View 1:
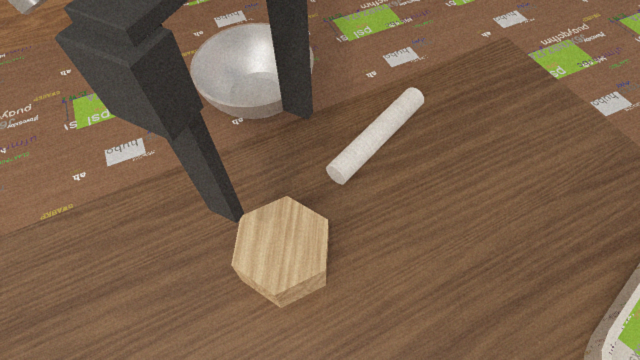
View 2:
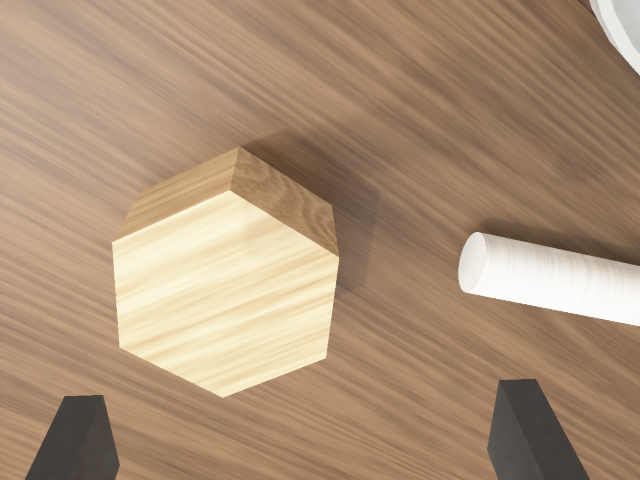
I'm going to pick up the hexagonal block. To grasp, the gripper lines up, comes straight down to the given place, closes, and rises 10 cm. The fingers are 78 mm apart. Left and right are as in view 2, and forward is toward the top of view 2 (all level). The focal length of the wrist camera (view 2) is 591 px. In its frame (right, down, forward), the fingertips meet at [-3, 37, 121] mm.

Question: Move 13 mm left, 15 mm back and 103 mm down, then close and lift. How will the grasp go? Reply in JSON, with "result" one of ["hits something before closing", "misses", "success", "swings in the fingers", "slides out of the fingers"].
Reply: {"result": "hits something before closing"}

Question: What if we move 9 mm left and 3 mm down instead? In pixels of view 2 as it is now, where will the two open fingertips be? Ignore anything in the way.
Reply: [72, 421] and [447, 406]

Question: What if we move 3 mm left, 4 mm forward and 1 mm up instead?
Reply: [88, 420] and [480, 404]
